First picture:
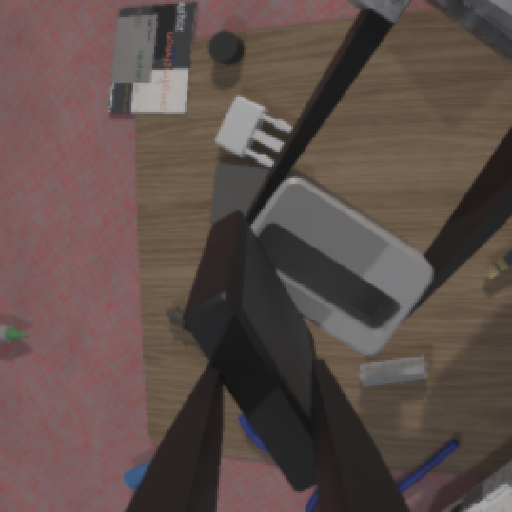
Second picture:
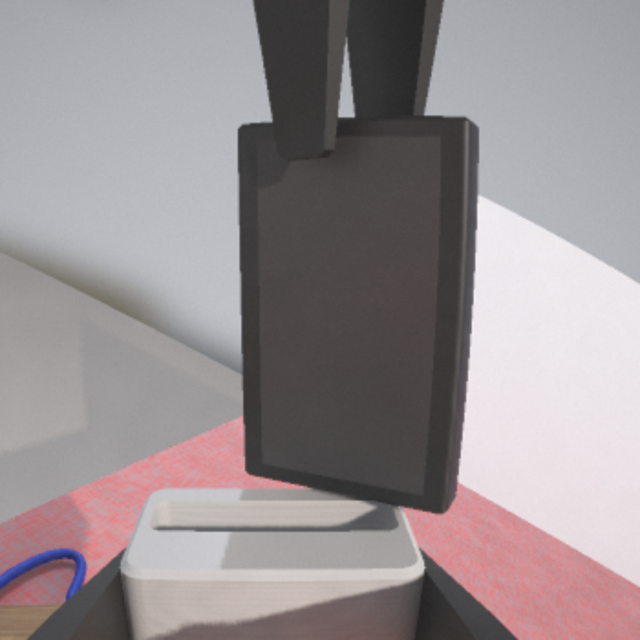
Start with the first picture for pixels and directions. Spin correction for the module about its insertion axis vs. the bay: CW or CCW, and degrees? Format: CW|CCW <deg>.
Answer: CCW 28

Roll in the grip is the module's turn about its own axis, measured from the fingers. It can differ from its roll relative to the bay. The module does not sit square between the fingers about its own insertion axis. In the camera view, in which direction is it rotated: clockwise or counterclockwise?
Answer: Counterclockwise

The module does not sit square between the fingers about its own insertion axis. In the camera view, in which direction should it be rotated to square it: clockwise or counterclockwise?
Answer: Clockwise

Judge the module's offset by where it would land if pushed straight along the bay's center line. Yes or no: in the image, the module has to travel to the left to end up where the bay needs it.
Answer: No

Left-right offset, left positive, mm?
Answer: 24 mm

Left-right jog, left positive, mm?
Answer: -24 mm
